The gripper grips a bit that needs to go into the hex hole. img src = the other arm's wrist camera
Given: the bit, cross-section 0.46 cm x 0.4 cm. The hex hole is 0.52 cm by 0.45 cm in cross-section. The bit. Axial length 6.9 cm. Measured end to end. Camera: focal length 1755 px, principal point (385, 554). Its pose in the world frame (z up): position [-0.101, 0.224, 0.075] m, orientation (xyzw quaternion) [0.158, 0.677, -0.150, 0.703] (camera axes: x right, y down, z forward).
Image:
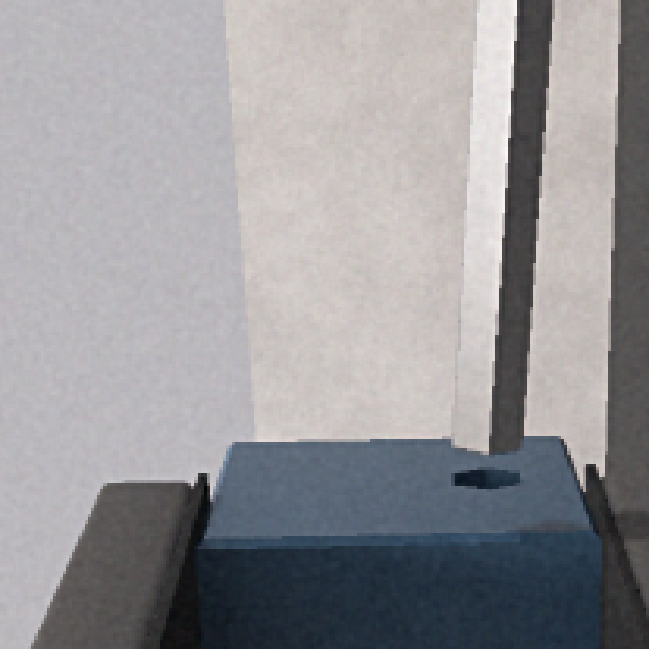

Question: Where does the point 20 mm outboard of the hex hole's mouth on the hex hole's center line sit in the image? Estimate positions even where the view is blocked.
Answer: (485, 168)

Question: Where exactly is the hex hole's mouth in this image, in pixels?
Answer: (487, 478)

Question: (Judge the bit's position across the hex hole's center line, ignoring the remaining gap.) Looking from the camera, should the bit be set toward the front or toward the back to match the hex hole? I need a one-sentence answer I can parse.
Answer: It should be set toward the back.

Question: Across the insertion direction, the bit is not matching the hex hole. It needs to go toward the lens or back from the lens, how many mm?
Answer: Back from the lens, 10.8 mm.

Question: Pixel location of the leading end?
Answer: (486, 445)

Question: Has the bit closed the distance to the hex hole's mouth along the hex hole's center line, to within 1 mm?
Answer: no

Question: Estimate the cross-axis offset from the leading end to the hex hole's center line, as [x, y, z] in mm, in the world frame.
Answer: [7.8, -7.5, -0.3]

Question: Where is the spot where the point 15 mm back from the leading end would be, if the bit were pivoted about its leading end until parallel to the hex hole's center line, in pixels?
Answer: (485, 187)

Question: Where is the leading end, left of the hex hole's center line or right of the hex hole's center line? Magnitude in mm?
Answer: 0.0 mm

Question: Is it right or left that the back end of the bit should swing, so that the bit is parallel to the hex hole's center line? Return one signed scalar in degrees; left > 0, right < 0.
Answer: 4

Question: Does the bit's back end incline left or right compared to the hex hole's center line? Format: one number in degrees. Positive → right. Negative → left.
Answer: 4

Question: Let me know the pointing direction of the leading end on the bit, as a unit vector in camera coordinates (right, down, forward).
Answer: [-0.04, 0.93, 0.37]

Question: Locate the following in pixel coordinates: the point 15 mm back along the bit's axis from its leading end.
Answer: (502, 189)

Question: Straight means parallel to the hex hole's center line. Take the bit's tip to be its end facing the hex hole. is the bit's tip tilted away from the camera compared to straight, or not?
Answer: yes

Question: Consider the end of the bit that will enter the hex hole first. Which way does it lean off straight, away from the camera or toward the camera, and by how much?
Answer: Away from the camera, 3°

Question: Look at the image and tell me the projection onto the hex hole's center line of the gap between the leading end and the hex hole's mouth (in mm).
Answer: 5.2

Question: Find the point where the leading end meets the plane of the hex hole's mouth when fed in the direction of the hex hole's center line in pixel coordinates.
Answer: (486, 529)

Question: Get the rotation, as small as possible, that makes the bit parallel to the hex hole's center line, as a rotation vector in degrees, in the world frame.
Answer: [-3, 2, 3]

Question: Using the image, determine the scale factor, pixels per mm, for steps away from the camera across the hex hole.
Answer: 4.3
